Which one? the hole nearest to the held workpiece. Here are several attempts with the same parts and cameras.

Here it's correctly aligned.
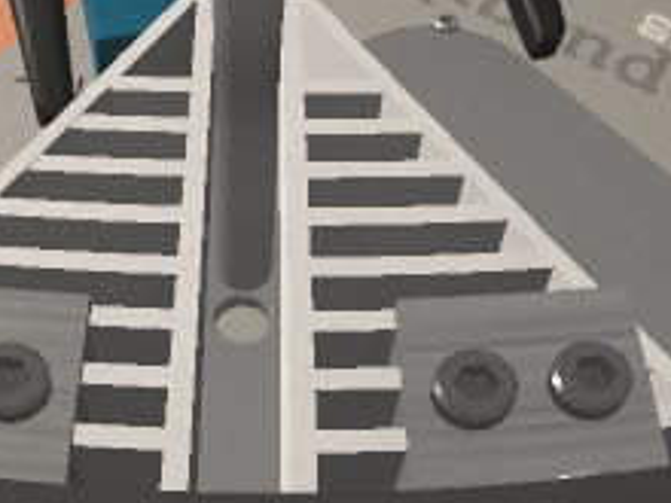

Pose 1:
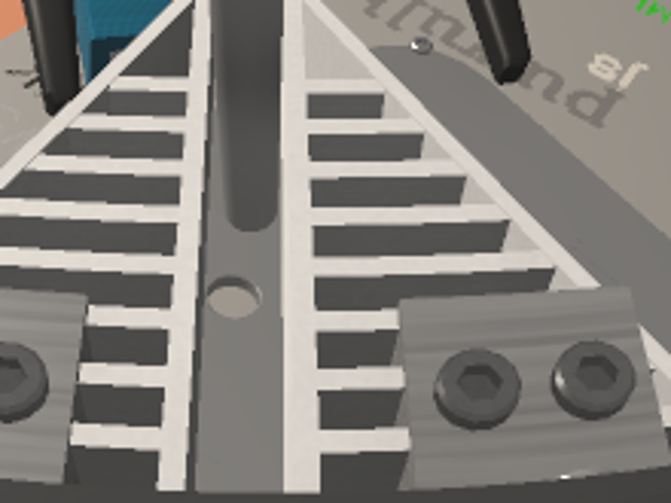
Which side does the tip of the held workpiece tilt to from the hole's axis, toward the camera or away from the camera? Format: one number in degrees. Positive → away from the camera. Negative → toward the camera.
17
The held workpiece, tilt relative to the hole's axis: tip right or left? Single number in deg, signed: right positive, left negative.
4
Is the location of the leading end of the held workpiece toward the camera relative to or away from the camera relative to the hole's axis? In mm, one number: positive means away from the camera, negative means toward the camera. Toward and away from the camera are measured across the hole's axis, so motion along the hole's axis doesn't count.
-1.2
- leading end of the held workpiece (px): [250, 209]
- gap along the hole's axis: 21.5 mm

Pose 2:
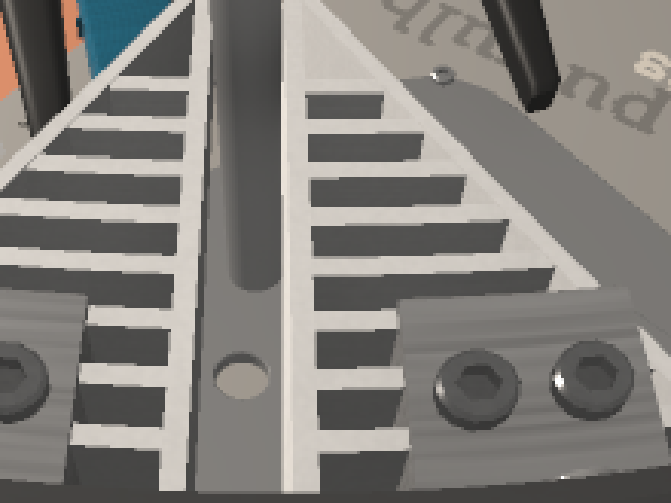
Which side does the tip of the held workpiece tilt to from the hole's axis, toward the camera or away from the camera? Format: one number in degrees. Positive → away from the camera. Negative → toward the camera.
0
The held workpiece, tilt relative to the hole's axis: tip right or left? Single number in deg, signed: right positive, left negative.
2
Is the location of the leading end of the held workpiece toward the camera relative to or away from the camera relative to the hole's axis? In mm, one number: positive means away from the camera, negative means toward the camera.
3.4
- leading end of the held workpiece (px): [255, 270]
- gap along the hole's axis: 20.3 mm

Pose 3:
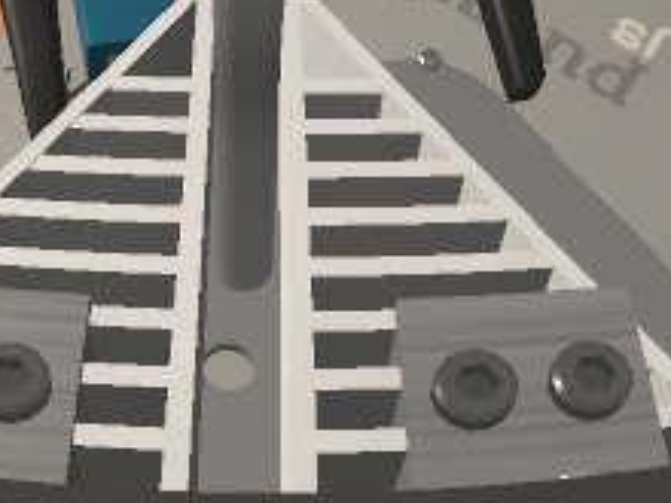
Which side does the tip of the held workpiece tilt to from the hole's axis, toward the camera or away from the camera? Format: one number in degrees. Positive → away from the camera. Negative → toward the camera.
-8
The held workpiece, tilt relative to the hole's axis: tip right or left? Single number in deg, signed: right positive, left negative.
4
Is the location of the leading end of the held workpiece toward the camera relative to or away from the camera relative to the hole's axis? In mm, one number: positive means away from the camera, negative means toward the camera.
2.5
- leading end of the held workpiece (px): [243, 270]
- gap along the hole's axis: 26.2 mm

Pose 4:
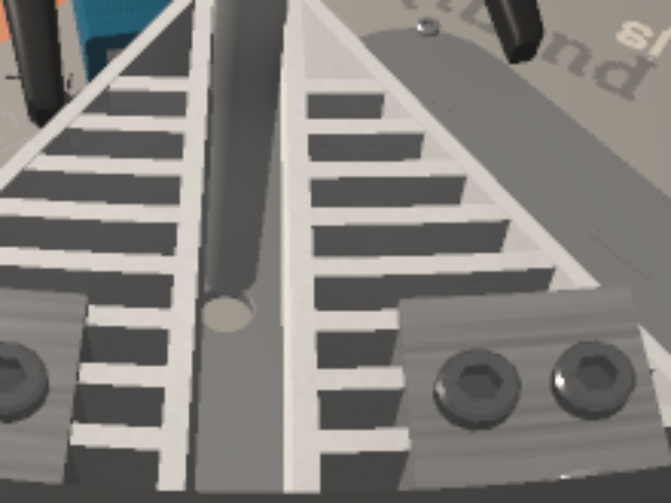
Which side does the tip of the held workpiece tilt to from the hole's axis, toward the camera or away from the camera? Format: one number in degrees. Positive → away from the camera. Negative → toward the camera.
-1
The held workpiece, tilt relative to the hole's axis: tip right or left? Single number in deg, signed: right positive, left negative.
-2
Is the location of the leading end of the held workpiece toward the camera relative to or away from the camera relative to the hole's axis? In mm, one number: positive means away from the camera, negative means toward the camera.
-4.1
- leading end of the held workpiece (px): [228, 273]
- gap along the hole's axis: 14.3 mm

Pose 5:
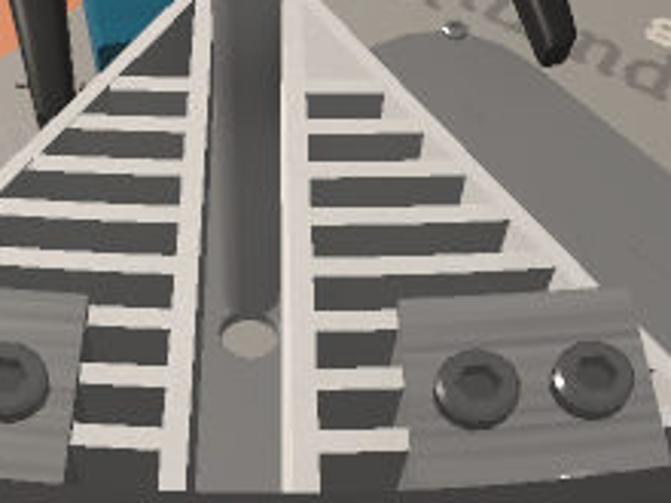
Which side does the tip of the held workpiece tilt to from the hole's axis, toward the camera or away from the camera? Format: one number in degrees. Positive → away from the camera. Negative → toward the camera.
-7
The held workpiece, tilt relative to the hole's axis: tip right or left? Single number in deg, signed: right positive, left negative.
2
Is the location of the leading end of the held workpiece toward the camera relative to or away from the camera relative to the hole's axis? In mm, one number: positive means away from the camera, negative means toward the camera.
-1.4
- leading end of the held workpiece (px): [250, 297]
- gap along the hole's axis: 10.6 mm

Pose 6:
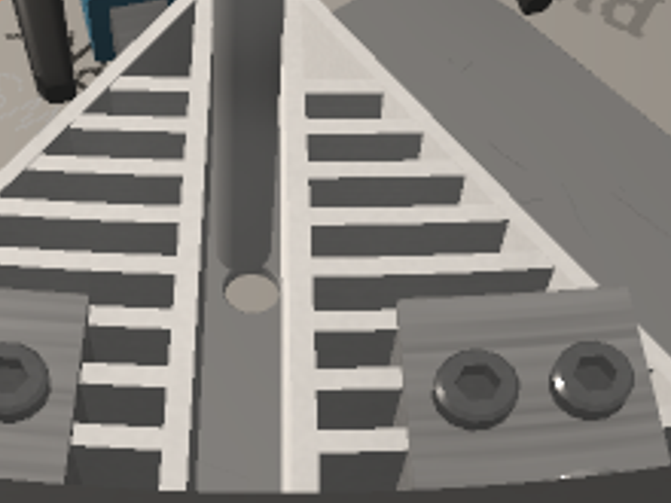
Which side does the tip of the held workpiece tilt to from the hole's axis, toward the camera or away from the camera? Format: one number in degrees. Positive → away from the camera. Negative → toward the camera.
0
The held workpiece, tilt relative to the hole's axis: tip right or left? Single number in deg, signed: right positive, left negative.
0
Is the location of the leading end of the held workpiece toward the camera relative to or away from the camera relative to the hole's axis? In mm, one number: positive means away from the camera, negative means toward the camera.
-0.7
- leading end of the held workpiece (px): [243, 250]
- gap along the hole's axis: 10.9 mm
